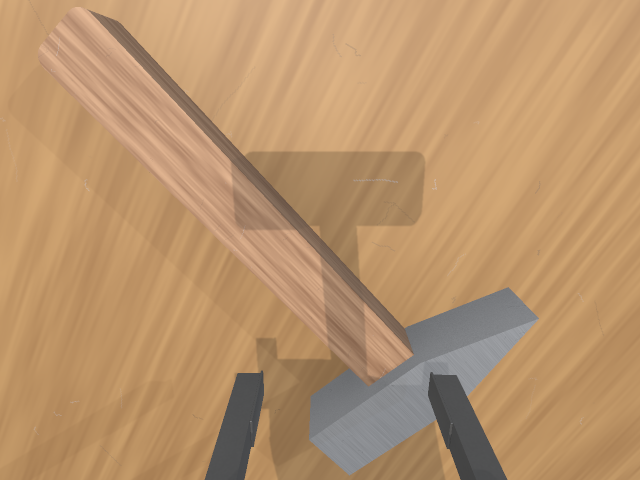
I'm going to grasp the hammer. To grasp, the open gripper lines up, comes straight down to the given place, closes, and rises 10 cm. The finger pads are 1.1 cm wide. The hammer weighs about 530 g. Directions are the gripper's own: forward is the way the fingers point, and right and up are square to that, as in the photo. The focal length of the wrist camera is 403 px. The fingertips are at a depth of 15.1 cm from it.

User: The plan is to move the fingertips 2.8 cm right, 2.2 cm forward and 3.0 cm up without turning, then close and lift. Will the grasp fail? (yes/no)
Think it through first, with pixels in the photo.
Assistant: Open fingertips: (336, 285) and (491, 286)
Their height above the table: 1.6 cm
Way in: a finger hits the hammer at (335, 278).
Answer: yes

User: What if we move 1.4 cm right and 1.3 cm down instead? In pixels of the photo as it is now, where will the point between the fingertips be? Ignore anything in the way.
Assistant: (382, 411)

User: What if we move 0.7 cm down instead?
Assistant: (345, 397)

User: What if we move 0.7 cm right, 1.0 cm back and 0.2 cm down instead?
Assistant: (367, 408)

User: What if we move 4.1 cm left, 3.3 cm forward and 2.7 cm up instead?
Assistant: (247, 279)
